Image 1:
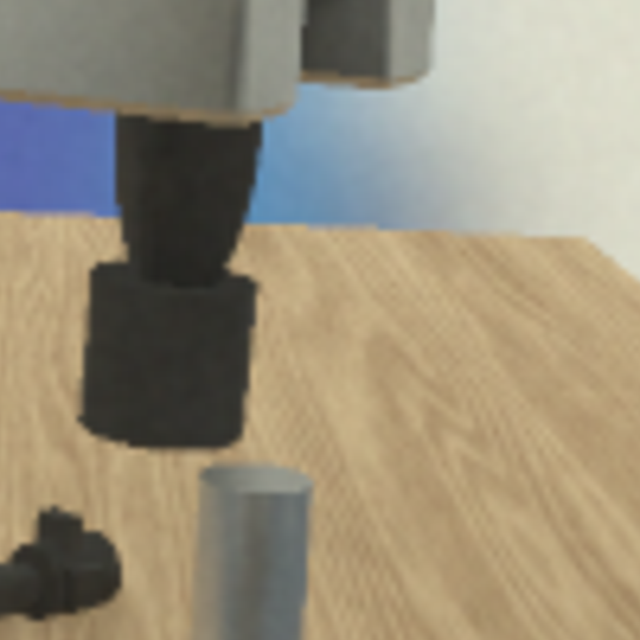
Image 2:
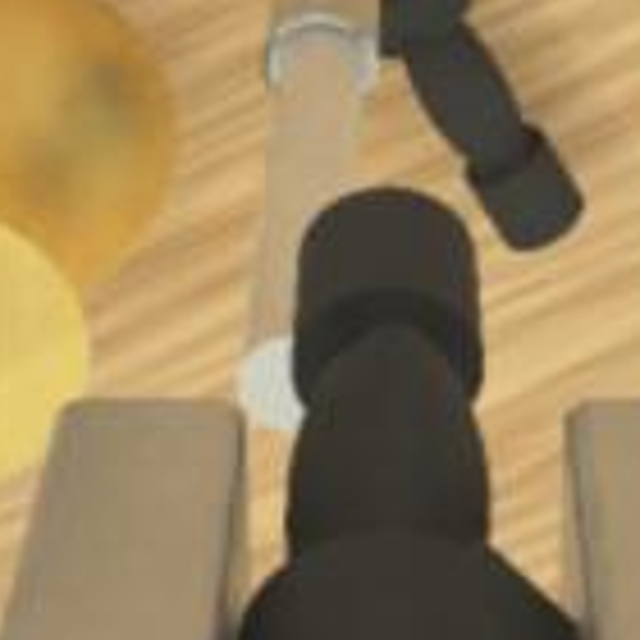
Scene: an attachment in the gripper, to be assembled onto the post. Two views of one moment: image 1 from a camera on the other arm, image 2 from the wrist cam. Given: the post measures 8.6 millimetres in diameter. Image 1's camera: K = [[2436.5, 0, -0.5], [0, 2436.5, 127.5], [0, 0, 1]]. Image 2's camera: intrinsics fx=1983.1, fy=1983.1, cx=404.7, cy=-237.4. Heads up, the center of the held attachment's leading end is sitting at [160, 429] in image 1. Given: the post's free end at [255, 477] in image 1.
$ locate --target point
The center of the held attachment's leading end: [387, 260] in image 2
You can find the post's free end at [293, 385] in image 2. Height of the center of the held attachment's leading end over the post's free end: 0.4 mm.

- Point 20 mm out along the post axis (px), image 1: [271, 216]
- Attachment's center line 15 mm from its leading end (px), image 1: [177, 246]
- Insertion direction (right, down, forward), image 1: [-0.04, 0.99, 0.13]
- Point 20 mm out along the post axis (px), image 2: [277, 573]
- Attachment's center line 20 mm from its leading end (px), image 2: [387, 445]
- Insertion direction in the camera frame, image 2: [0.00, -0.33, 0.94]
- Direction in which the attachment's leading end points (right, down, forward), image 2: [-0.01, -0.36, 0.93]
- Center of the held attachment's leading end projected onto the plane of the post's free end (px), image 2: [387, 257]
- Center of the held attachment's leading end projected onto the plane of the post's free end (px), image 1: [160, 434]

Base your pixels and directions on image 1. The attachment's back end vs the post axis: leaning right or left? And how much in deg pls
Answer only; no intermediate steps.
2° right

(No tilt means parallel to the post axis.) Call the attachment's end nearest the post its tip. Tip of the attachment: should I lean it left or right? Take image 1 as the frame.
Right.

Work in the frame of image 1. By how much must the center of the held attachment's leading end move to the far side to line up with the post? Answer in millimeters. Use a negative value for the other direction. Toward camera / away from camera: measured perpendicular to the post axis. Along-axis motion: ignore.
-11.0

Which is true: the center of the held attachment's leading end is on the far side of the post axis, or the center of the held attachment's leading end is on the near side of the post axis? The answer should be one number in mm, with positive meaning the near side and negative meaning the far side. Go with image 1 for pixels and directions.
-11.0

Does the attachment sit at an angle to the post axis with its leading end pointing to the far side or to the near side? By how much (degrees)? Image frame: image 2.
2° to the near side

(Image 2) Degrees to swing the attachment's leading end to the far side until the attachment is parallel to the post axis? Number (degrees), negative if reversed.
2
